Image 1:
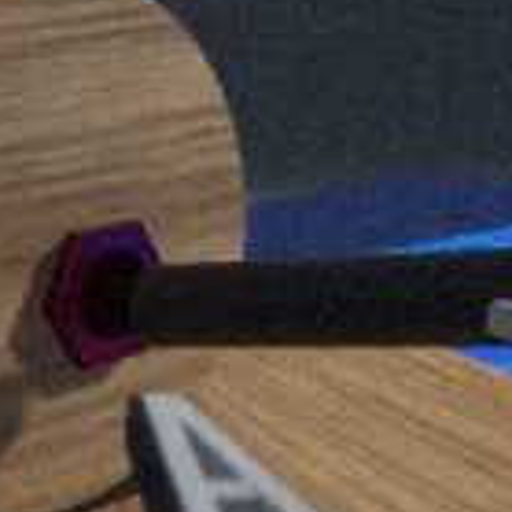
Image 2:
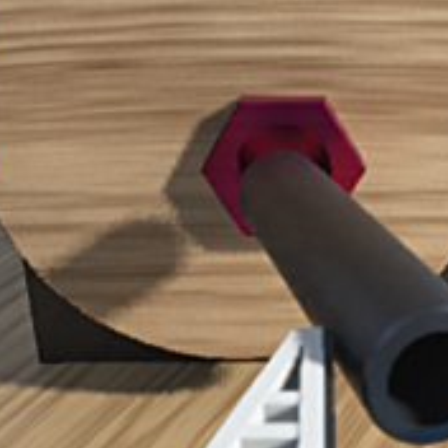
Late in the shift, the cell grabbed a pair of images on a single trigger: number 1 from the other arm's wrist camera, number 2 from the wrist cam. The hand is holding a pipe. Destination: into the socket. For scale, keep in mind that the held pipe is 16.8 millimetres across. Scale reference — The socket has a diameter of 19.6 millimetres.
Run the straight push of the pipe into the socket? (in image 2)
No. Tilt the pipe's back end 13 degrees to the left and 8 degrees further from the camera, pivoting on its tip. Then guide it straight in.
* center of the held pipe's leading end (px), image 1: (153, 306)
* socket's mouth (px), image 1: (115, 295)
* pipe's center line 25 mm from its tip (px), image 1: (266, 303)
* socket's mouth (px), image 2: (283, 170)
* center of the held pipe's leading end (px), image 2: (281, 193)
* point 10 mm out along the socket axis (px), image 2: (281, 187)
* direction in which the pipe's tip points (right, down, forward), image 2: [-0.24, -0.43, 0.87]
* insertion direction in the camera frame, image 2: [0.00, -0.53, 0.85]
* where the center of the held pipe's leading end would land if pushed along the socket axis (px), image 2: (283, 174)
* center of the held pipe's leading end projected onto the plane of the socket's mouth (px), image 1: (116, 299)
